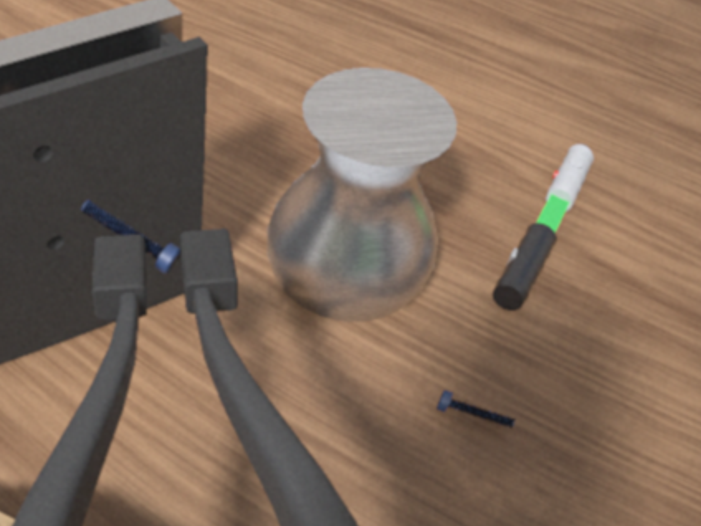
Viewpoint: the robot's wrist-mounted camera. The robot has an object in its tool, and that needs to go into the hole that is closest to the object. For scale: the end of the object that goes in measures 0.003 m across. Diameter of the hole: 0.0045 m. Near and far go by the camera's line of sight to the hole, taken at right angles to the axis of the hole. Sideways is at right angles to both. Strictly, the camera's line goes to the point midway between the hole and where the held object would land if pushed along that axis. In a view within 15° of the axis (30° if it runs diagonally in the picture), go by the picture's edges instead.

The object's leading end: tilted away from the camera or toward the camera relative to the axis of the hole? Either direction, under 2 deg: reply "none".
toward

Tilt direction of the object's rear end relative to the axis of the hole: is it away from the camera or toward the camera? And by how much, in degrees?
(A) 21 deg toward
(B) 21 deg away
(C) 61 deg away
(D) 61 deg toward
B

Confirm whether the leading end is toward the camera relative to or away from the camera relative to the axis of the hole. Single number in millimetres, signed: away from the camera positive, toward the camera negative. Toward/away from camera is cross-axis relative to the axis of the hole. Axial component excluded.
2.4

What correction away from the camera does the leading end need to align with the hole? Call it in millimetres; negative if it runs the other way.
-2.4

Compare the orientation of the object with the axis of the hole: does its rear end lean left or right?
right

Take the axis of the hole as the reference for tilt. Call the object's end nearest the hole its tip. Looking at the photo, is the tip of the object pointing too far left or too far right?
It's pointing too far left.

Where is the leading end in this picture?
(85, 205)

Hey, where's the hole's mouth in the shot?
(42, 153)

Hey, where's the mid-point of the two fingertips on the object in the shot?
(162, 248)

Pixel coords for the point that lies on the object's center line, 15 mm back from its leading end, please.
(147, 245)

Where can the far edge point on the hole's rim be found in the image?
(46, 160)

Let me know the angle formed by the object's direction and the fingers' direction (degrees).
58

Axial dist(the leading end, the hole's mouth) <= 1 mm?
no

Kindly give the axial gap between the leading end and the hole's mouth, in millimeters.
17.0

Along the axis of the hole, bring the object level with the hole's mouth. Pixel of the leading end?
(54, 156)

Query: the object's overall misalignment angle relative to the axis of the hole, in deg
32

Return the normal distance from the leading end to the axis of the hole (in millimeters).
3.1
